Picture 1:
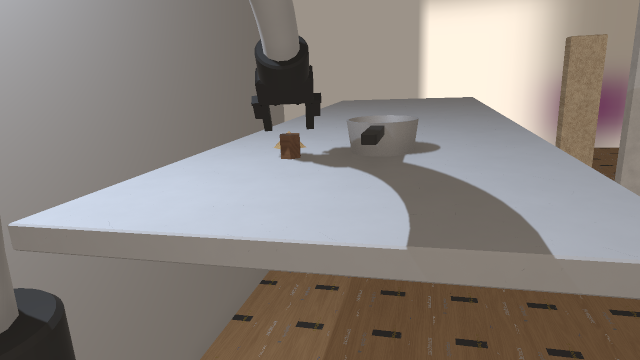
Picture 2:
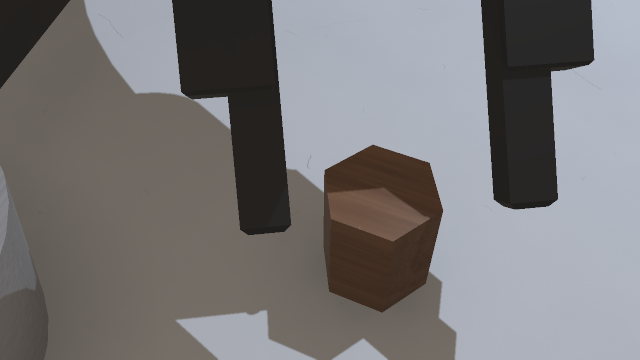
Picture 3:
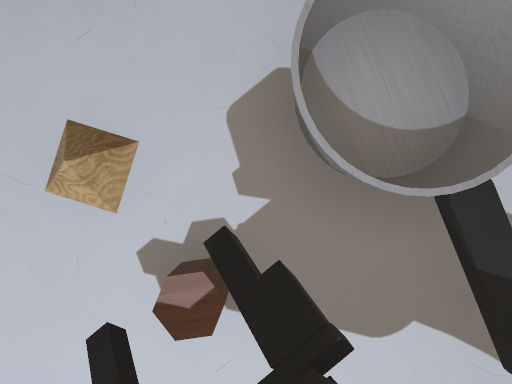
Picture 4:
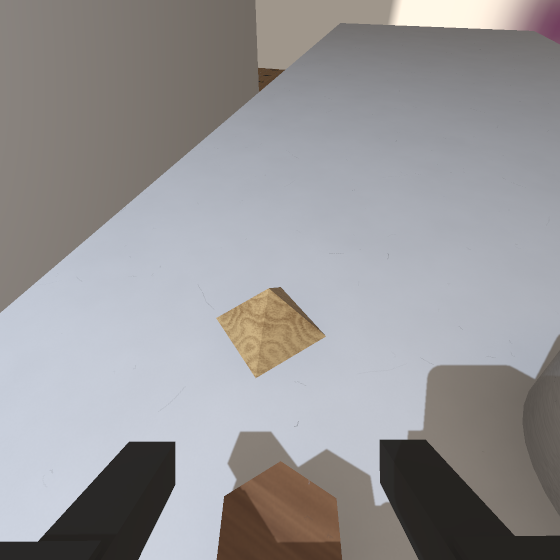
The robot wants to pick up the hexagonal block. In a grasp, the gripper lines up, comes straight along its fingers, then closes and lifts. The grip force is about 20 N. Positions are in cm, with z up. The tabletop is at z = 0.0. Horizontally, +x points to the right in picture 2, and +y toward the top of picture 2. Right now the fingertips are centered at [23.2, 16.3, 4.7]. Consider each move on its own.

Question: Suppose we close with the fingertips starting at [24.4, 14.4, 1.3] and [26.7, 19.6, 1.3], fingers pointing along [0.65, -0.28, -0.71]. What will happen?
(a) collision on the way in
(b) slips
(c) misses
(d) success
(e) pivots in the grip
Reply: d

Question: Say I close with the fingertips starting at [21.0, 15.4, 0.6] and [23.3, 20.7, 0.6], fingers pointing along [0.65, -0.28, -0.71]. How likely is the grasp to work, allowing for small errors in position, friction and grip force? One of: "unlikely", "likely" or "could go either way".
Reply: could go either way

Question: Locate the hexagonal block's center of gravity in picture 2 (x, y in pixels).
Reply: [377, 229]

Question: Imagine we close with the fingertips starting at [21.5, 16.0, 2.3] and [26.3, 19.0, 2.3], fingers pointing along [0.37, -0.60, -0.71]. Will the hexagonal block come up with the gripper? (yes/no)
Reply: yes

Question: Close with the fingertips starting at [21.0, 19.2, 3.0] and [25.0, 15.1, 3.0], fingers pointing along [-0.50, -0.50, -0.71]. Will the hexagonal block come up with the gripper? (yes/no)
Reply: yes

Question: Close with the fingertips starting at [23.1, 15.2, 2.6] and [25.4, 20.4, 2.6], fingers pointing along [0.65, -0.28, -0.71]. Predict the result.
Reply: It's held firmly, and lifts cleanly.

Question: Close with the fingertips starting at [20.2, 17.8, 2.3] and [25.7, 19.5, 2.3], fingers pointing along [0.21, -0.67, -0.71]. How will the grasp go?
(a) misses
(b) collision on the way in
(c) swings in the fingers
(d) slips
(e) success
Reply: e

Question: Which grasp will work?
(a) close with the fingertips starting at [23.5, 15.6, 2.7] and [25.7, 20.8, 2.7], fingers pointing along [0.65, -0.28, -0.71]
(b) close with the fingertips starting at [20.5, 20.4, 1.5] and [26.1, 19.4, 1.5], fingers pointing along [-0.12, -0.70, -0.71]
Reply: (a)

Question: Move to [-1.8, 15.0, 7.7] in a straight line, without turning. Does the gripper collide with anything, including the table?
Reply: Yes

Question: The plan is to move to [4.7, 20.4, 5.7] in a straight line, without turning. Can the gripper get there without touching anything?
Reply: No.

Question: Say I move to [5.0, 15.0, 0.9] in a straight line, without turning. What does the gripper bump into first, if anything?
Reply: The hexagonal block
